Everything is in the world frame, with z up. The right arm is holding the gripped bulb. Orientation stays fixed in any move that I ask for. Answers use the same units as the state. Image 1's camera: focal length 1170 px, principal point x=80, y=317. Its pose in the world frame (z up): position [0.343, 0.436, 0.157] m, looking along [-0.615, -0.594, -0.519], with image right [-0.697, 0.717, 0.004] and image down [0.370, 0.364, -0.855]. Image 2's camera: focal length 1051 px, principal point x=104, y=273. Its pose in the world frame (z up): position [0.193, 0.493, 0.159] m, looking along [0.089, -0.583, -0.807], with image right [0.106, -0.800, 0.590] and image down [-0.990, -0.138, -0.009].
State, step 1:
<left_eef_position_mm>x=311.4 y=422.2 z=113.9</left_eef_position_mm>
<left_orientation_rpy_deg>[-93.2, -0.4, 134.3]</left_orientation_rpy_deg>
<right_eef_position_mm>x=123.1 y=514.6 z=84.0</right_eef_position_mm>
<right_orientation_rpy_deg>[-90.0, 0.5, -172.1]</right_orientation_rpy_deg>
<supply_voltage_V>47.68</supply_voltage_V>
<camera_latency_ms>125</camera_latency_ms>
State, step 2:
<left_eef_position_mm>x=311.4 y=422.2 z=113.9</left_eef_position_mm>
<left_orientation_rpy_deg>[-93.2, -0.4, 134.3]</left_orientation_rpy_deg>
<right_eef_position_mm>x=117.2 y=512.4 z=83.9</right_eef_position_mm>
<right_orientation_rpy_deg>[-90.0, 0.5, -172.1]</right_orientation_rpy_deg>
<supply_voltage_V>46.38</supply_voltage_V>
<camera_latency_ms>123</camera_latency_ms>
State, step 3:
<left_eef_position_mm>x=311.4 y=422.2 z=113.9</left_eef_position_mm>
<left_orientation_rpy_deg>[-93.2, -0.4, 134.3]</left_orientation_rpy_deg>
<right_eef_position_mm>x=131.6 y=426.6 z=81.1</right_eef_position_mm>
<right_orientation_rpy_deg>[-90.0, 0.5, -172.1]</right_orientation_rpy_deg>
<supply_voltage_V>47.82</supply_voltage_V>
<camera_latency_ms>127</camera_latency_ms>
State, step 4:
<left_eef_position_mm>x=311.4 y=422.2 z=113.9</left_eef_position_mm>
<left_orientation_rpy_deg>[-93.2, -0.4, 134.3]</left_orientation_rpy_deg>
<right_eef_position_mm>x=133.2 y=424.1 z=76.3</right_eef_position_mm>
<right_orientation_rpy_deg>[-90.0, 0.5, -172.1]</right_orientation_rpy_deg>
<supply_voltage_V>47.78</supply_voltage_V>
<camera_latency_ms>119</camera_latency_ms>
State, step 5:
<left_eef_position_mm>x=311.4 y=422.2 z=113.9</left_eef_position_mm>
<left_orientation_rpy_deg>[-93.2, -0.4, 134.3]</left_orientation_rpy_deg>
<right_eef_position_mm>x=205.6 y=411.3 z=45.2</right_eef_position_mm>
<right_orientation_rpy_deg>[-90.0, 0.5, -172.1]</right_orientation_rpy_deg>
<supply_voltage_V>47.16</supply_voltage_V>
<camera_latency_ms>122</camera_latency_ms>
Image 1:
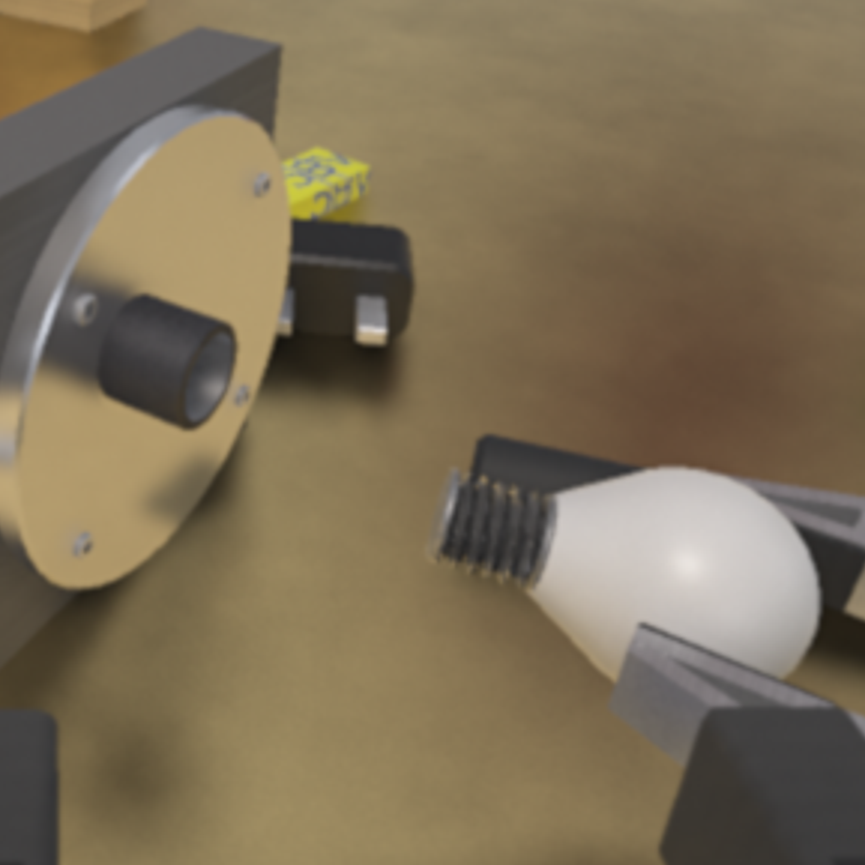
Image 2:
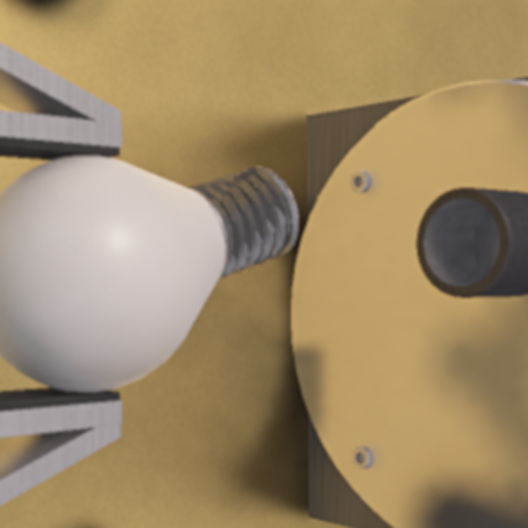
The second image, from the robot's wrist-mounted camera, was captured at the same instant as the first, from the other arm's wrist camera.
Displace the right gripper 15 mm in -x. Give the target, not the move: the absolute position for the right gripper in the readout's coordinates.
x=190.6 y=411.3 z=45.2
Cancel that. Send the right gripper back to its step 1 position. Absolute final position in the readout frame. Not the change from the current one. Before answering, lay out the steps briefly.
Now at x=205.6 y=411.3 z=45.2
Move by x=-82.5 y=103.3 z=38.8
x: 205.6 - 82.5 = 123.1
y: 411.3 + 103.3 = 514.6
z: 45.2 + 38.8 = 84.0
Answer: x=123.1 y=514.6 z=84.0
